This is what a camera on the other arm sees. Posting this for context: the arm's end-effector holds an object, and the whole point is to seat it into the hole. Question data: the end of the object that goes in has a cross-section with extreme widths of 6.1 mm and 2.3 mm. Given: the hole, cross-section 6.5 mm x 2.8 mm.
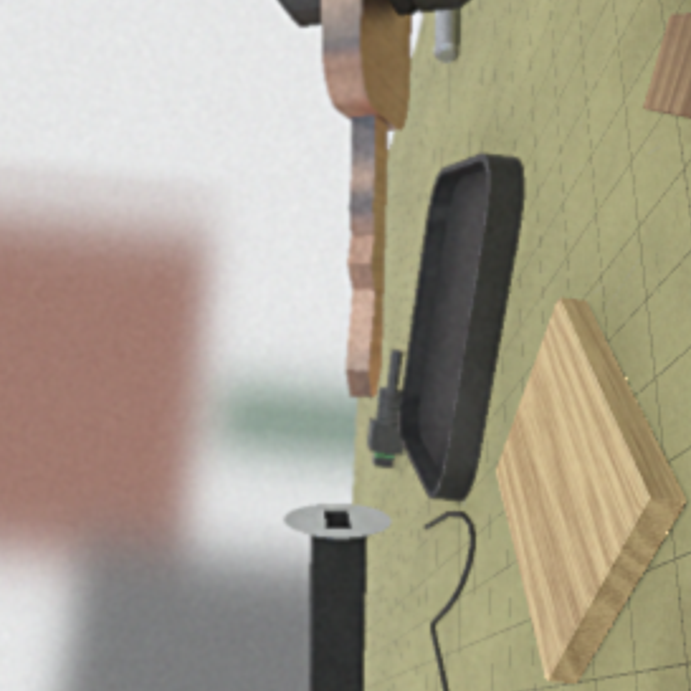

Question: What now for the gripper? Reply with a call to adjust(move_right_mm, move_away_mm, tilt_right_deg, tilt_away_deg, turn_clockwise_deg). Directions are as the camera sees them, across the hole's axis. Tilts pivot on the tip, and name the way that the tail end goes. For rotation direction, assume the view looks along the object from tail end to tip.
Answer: adjust(-2.6, 3.5, 0, 0, -20)
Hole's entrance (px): [337, 519]
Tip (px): [363, 396]
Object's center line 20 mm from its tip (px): [367, 194]
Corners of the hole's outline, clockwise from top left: [323, 510], [347, 510], [351, 529], [325, 529]
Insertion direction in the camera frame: [0.00, 0.98, 0.21]
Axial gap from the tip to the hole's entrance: 15 mm
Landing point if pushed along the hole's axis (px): [360, 530]
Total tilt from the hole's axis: 0°
